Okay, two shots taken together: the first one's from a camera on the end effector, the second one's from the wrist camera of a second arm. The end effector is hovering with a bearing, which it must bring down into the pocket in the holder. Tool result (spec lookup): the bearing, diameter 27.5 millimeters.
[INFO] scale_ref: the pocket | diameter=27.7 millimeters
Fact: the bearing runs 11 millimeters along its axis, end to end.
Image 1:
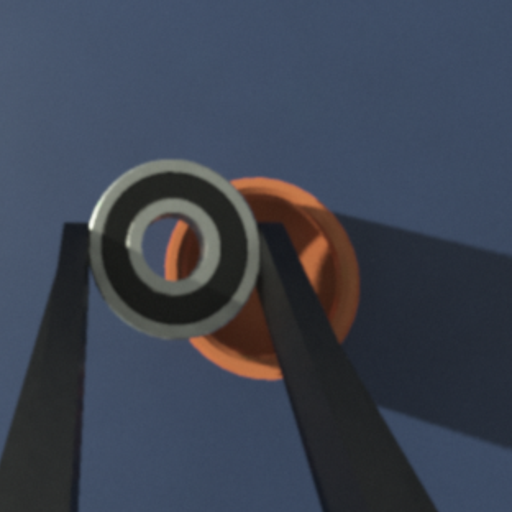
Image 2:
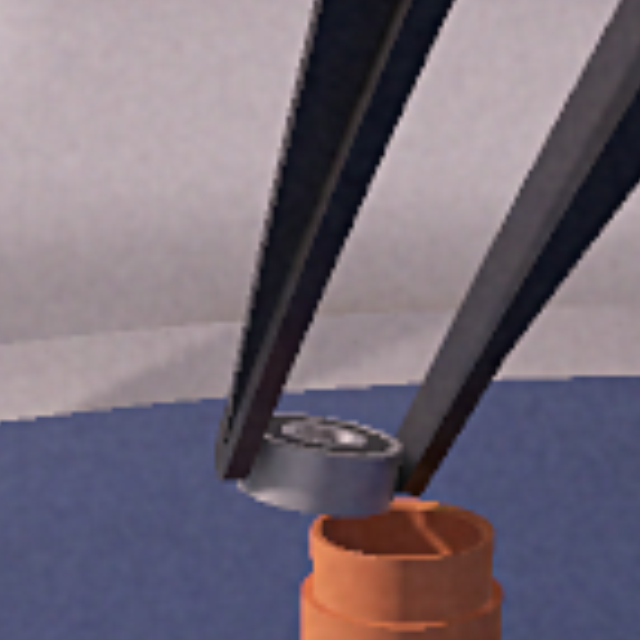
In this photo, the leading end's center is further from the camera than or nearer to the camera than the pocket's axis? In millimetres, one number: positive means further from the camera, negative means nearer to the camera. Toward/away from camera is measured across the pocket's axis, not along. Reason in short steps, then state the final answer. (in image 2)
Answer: Leading end at (314, 491), pocket at (403, 528)
Gap along the axis ≈ 7.0 mm
Pushed straight in, it lands at (314, 529)
Its miss has a component of 1.0 px nearer to the camera
Scale that way ≈ 1.9 px/mm
Offset = 1.0 / 1.9 = 0.5 mm
=> -0.5

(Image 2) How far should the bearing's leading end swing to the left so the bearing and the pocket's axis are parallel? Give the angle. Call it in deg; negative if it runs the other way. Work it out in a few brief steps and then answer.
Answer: Leading end at (314, 491)
10 mm back along its center line: (323, 437)
If it were straight, that would be at (313, 437)
The difference has a component of 9.8 px to the right
At about 5.85 px/mm, that's 9.8 / 5.85 = 1.7 mm
Its rear end leans asin(1.7 / 10) = 10° that way, so its leading end points to the left
=> -10

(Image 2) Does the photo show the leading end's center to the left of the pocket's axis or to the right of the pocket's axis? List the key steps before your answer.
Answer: Leading end at (314, 491), pocket at (403, 528)
Gap along the axis ≈ 7.0 mm
Pushed straight in, it lands at (314, 529)
Its miss has a component of 88.5 px to the left
Scale that way ≈ 5.69 px/mm
Offset = 88.5 / 5.69 = 15.6 mm
=> left

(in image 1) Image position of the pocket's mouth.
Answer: (260, 272)

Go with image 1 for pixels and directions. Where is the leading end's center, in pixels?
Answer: (169, 249)

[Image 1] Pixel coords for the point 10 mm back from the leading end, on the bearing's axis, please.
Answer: (174, 246)

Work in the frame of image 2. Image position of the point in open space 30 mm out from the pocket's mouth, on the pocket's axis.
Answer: (405, 364)

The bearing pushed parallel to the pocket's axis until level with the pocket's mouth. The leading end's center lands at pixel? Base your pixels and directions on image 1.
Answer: (173, 251)
